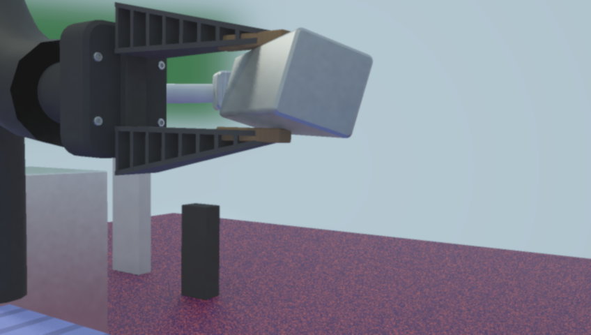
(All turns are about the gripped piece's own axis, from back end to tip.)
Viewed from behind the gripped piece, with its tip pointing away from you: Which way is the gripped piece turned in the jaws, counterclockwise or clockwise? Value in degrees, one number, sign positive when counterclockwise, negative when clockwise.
+15.9
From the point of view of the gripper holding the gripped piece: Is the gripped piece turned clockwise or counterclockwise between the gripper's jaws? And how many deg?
15.9 degrees counterclockwise
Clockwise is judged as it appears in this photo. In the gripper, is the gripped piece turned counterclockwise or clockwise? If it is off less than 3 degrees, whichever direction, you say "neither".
clockwise
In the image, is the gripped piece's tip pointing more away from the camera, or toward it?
toward
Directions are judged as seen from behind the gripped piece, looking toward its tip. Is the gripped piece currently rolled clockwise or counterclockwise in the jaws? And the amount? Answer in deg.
15.9 degrees counterclockwise
